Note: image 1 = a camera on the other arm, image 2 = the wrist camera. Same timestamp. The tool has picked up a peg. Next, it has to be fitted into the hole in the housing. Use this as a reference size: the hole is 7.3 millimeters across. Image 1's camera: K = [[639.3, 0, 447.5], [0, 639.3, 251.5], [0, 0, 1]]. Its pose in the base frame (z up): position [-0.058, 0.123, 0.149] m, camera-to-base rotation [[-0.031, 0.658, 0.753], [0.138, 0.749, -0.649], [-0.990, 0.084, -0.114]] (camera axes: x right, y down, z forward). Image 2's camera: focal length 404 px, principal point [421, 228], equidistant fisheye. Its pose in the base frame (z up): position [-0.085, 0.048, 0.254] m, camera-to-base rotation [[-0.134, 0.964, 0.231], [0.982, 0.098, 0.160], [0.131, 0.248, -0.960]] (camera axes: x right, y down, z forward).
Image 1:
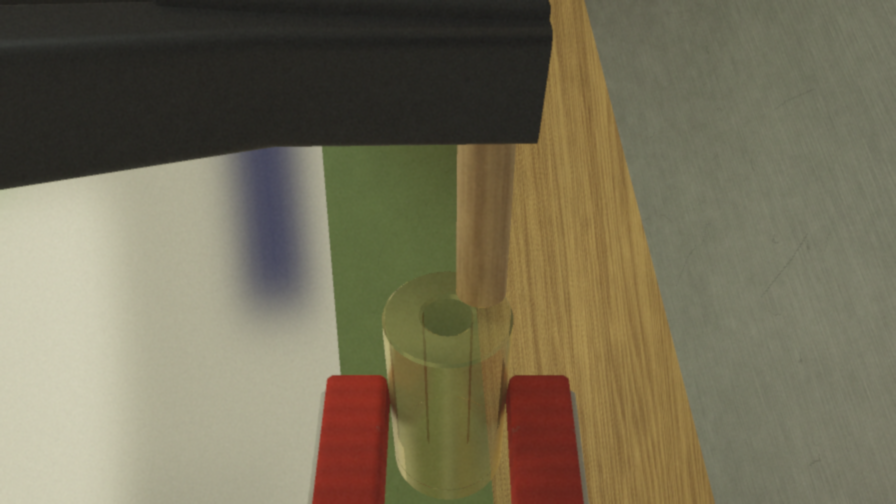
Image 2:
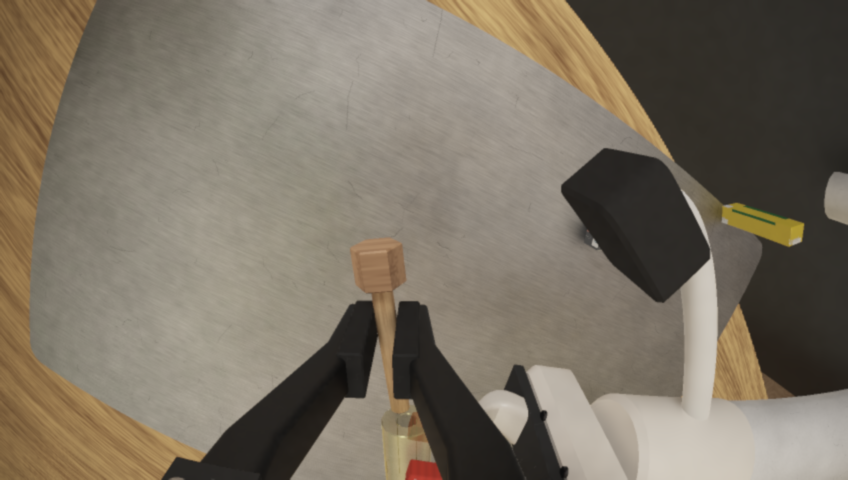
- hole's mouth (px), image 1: [447, 314]
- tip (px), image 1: [481, 294]
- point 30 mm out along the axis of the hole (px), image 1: [447, 126]
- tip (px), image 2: [400, 408]
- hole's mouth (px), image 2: [406, 419]
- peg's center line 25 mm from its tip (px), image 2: [391, 354]
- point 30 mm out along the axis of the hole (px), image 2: [404, 353]
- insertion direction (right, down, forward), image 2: [0.00, 0.96, 0.26]
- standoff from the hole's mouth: 1.6 mm
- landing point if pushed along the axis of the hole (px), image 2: [400, 411]
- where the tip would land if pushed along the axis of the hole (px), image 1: [480, 302]

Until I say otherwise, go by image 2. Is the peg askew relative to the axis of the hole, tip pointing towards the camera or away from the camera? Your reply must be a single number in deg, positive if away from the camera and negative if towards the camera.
0

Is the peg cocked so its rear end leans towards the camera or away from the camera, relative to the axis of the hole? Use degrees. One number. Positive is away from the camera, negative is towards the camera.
0

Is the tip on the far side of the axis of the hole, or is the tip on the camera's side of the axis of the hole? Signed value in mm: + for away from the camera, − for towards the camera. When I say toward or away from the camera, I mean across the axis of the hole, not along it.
4.9

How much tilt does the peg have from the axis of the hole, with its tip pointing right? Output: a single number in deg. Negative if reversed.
6

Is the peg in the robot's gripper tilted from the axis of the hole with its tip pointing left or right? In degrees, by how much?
6 degrees right
